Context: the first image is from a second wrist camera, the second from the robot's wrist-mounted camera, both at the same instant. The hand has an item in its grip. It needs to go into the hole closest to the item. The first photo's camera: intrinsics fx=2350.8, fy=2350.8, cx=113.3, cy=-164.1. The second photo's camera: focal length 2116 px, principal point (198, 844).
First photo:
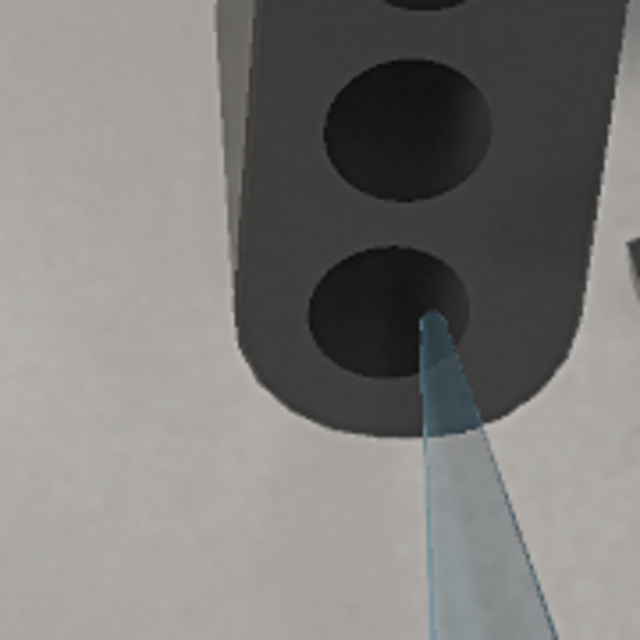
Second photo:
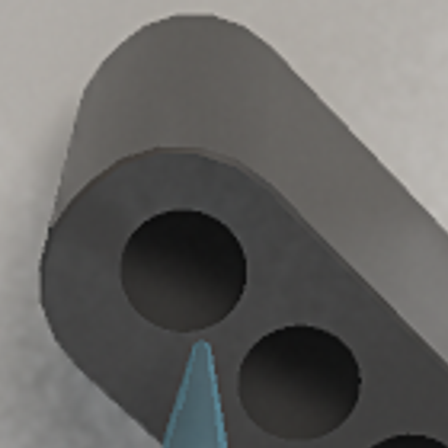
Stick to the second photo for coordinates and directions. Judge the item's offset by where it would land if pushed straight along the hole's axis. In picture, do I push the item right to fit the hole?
No
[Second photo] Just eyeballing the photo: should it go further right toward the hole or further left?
It should go further left.
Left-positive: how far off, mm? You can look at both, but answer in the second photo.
-2.1 mm
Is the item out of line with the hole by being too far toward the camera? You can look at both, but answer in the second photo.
No
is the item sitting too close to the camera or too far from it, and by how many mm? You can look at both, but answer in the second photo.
too far from the camera, 4.1 mm
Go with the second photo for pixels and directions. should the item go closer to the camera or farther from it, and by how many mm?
closer to the camera, 4.1 mm
